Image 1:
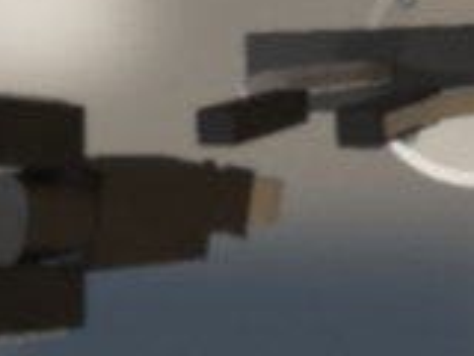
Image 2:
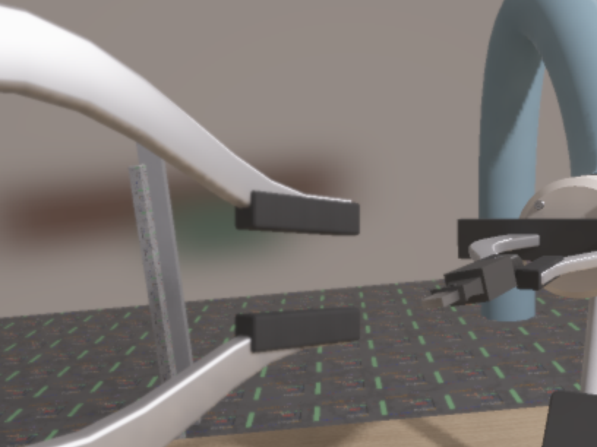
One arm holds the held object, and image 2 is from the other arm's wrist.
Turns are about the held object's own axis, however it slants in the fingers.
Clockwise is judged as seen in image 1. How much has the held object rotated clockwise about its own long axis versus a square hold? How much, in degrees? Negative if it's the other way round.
12

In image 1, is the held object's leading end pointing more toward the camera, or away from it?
Away

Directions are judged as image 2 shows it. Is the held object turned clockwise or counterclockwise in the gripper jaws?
Counterclockwise
